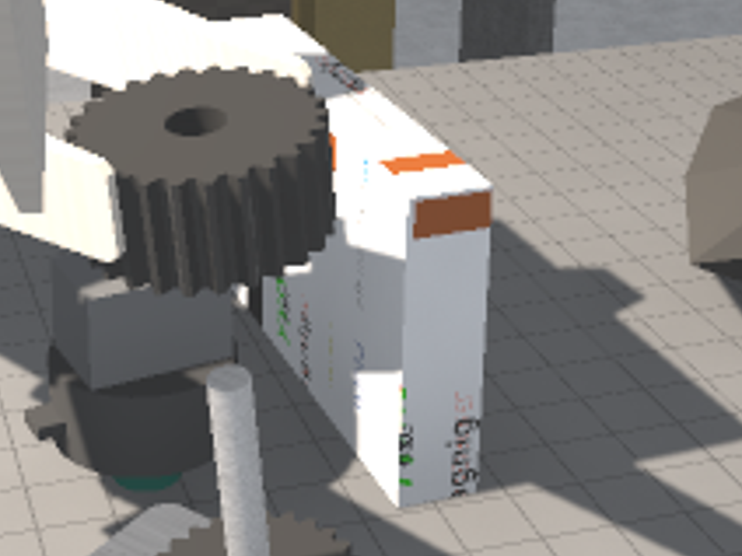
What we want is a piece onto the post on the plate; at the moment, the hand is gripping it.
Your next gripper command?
Shift the piece 0.9 mm away from the camera. Then push it straight on.
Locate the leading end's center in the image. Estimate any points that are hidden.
(208, 227)
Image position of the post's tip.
(228, 378)
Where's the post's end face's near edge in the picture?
(230, 391)
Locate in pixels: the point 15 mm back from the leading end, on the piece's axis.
(199, 145)
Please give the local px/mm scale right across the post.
5.8
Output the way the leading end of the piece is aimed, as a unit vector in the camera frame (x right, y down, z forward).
[0.08, 0.87, 0.49]
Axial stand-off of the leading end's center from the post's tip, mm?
30.7 mm
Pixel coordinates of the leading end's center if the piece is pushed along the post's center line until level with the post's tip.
(226, 381)
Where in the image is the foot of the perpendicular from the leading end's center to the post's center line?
(211, 224)
